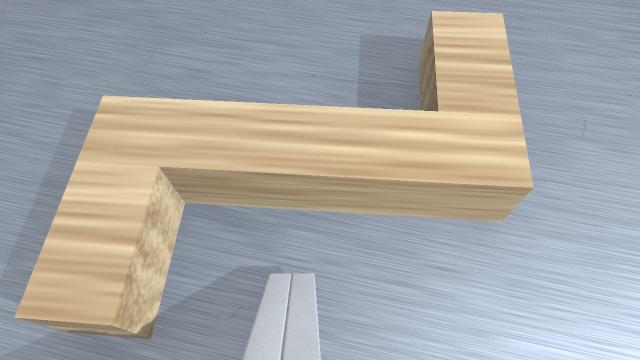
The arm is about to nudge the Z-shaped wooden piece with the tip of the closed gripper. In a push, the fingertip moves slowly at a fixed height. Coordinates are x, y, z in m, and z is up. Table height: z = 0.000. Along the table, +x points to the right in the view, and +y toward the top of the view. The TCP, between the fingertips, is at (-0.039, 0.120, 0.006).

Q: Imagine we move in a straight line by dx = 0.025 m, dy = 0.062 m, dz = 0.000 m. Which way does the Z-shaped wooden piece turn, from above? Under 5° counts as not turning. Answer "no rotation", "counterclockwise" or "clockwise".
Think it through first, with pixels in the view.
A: The push goes from (293, 296) to (370, 113).
In the view, it goes mostly up.
The center of mass is at (304, 159). Projected to the push's height, it's at (305, 169).
The push's line passes right of the center of mass.
Pushing up, right of the center of mass, turns it counterclockwise.
Answer: counterclockwise

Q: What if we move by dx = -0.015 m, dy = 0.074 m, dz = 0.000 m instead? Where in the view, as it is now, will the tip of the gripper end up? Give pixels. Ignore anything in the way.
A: (257, 89)

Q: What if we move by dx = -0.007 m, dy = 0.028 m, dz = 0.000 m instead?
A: (274, 205)
